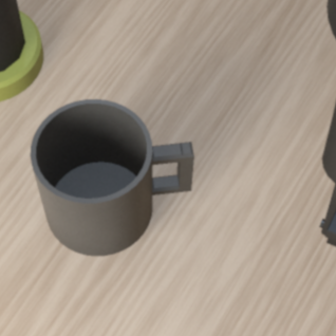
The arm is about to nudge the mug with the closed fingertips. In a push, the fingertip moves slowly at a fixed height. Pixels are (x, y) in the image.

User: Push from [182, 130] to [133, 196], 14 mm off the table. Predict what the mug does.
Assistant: It slides, and turns clockwise by about 10° (seen from above).
